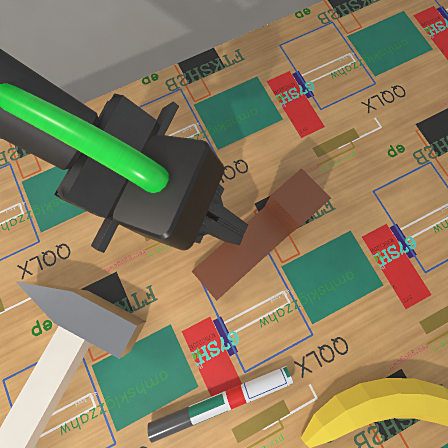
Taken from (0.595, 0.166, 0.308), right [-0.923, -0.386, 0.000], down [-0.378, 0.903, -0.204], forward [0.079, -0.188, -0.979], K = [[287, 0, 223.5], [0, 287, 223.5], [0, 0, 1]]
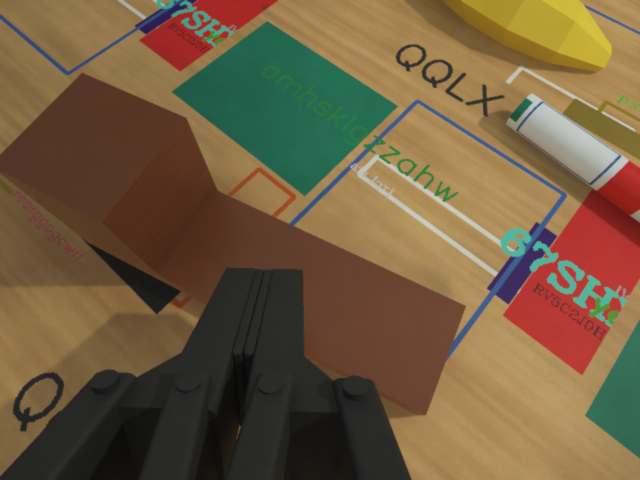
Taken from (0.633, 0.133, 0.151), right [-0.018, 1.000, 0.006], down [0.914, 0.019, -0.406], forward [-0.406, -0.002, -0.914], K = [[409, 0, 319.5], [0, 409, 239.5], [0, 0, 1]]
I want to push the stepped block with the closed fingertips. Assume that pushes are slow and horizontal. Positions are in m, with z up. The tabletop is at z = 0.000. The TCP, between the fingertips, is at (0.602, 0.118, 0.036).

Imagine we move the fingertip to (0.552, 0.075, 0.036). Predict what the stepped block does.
It slides along with almost no turn.

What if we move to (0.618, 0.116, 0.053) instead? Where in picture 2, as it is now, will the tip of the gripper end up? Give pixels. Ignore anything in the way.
(246, 351)

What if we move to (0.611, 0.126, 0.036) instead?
(292, 333)

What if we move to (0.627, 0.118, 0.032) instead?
(261, 395)

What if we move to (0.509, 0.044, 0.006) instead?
(123, 115)

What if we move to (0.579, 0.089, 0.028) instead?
(185, 238)

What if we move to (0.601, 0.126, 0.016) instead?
(295, 314)
